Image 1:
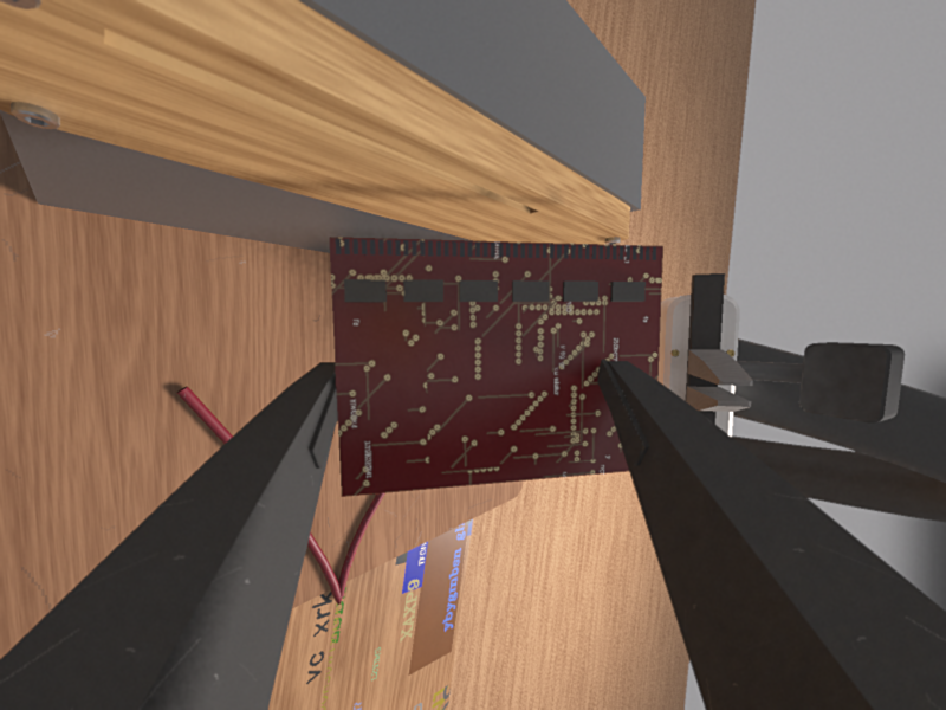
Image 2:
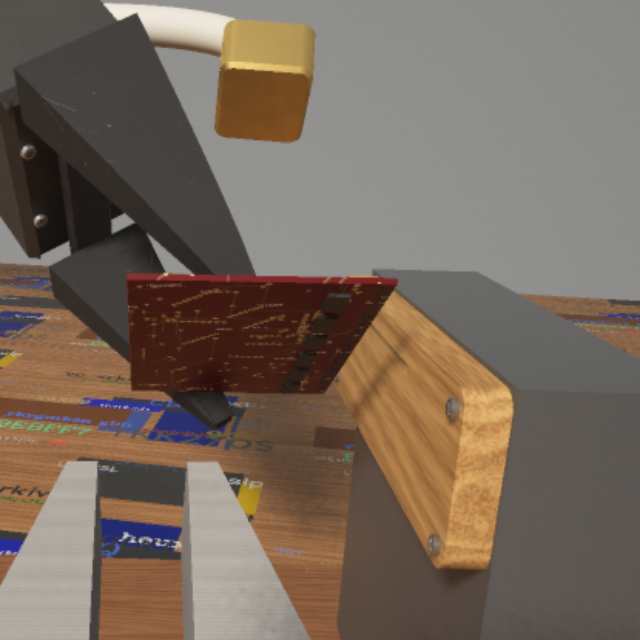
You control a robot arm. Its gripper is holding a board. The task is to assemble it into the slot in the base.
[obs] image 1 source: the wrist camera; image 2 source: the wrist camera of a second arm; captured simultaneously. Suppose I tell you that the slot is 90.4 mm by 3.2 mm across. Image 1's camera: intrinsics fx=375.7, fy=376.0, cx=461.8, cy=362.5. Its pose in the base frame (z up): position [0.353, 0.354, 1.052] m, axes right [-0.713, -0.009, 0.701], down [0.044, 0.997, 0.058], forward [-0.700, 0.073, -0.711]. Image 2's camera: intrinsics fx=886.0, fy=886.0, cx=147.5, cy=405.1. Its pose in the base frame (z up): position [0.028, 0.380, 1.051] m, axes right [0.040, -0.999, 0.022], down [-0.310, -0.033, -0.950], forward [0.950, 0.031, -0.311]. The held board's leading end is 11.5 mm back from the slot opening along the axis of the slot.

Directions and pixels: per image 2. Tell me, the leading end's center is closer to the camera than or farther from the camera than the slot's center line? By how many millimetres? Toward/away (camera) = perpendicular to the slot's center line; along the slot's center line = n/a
closer, 30.0 mm
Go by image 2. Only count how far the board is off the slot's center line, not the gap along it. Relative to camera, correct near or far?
Far
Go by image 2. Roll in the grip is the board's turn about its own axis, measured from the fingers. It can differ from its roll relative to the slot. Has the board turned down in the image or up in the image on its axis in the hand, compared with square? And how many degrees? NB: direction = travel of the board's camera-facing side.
down, 9°
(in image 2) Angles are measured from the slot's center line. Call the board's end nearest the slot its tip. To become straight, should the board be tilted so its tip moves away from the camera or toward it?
It should be tilted so its tip moves toward the camera.
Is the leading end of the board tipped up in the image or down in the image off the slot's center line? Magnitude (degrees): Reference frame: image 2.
up, 1°
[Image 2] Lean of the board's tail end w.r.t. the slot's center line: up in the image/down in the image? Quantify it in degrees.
down, 1°
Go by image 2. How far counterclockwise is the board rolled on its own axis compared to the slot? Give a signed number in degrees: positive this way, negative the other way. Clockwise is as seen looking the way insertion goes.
34
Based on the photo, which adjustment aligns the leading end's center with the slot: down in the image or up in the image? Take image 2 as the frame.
up
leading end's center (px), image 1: (508, 242)
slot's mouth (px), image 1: (407, 160)
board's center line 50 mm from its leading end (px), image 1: (508, 430)
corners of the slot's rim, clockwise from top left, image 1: (112, 31), (537, 210), (528, 213), (111, 46)
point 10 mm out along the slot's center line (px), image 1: (407, 210)
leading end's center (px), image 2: (354, 345)
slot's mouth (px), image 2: (373, 332)
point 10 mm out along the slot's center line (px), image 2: (341, 331)
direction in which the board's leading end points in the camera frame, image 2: [1.00, 0.02, 0.00]
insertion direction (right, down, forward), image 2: [1.00, 0.03, -0.03]
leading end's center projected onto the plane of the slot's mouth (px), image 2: (395, 347)
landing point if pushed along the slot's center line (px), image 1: (509, 196)
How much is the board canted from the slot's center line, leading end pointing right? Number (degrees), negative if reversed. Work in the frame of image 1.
-1
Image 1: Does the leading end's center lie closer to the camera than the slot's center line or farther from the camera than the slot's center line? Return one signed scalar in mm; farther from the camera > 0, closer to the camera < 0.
19.3
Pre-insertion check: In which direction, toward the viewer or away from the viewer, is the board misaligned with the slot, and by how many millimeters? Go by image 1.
Away from the viewer, 19.3 mm
